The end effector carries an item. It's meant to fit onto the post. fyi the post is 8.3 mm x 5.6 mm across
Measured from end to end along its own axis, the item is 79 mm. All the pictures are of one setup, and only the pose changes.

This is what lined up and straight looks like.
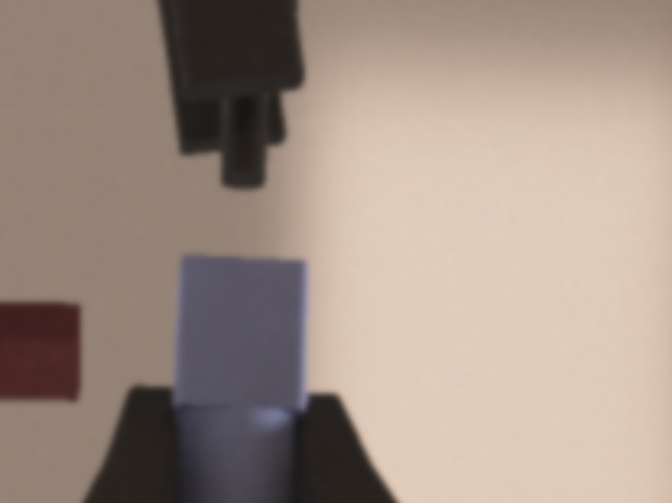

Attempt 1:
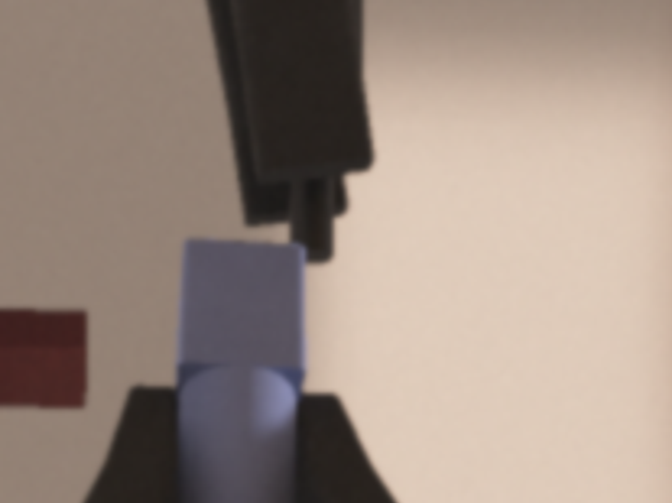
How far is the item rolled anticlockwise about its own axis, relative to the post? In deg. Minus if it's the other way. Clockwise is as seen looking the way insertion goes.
0.0

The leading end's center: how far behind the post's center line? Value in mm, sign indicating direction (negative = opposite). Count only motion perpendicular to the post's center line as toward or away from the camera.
-0.8

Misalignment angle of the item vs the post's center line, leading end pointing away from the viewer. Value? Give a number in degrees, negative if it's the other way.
+20.0

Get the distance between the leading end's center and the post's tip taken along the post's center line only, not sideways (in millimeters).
3.2

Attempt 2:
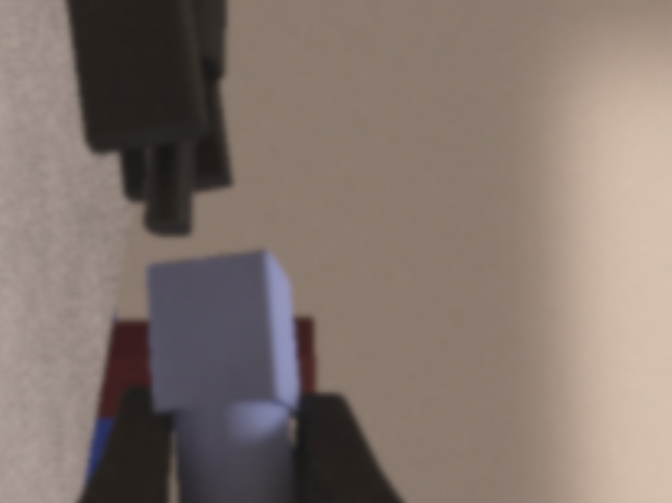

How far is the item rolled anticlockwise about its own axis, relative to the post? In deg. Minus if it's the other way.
+2.9

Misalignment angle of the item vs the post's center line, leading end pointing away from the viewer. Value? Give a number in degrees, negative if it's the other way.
+1.2

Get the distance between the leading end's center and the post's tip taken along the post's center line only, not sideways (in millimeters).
5.5

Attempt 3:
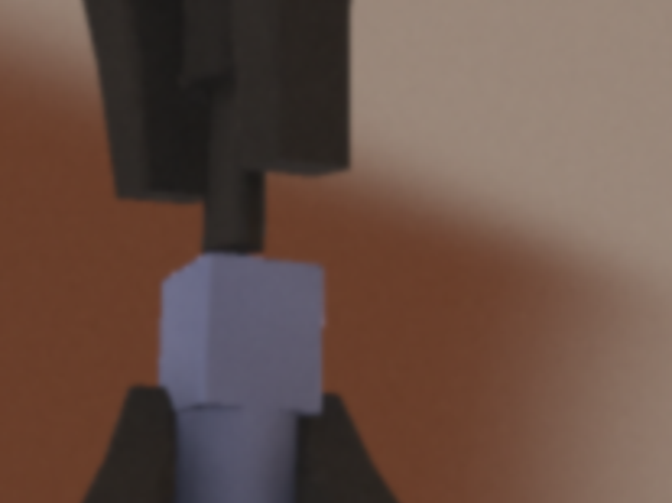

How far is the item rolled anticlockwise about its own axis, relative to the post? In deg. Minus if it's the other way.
+27.9

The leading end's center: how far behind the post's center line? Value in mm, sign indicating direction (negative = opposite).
+1.9

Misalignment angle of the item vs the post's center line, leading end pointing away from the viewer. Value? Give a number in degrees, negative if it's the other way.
0.0

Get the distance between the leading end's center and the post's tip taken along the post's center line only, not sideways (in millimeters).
2.4

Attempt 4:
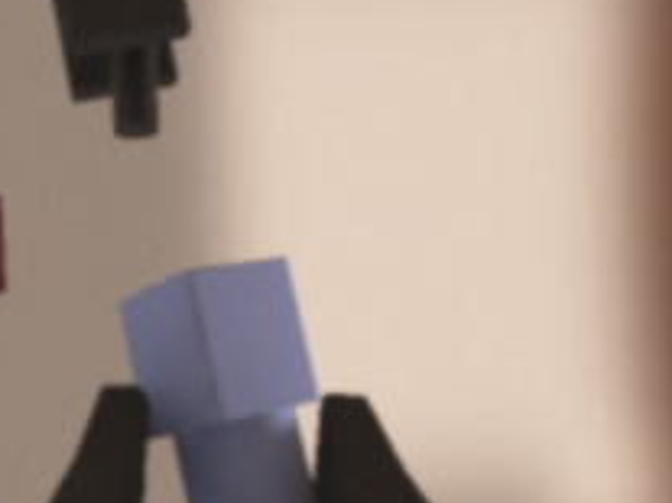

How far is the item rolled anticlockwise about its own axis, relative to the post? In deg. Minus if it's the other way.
-26.0

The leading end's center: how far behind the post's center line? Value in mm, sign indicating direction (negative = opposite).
-1.5

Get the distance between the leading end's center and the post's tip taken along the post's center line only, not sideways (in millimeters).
19.1

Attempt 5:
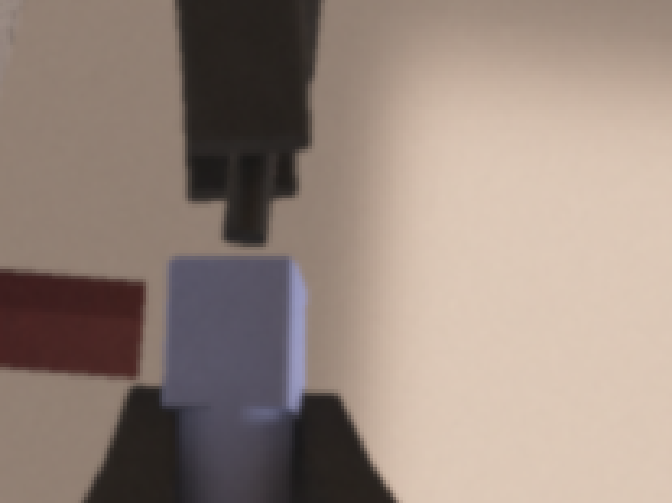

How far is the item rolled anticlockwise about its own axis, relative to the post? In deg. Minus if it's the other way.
+9.4

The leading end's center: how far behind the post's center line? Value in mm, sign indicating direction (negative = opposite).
+3.8

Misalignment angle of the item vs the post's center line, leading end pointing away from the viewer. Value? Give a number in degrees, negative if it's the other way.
+1.1

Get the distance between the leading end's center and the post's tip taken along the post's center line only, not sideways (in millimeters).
3.6

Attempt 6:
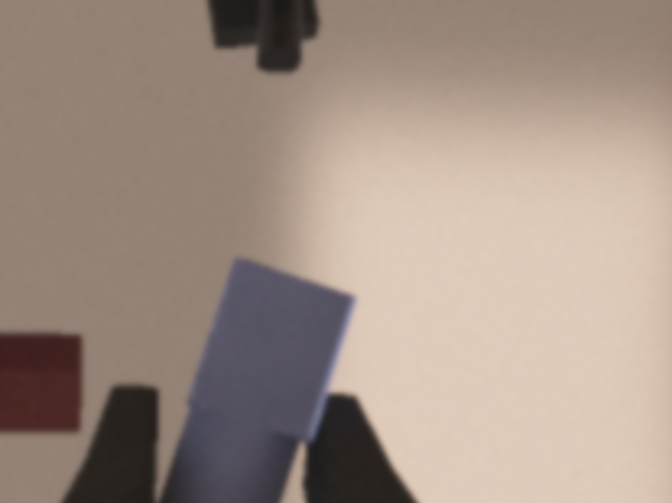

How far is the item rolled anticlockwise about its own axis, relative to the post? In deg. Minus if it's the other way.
0.0

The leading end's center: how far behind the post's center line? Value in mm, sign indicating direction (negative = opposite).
-0.5

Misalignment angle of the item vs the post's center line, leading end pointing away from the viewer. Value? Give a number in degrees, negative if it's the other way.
-6.5

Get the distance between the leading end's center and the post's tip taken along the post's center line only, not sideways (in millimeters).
29.8

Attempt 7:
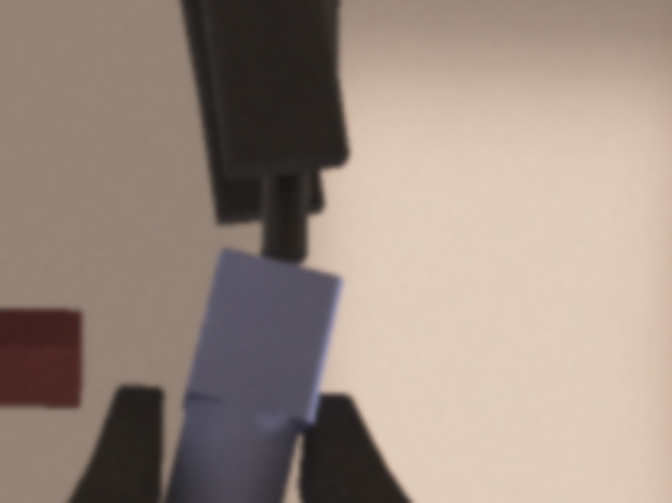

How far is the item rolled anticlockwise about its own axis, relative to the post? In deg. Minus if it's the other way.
+0.1

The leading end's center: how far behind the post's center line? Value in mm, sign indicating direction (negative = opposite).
+1.2

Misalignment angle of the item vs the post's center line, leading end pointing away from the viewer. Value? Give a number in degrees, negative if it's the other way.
+1.6

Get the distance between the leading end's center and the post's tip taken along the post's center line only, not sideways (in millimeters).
2.3
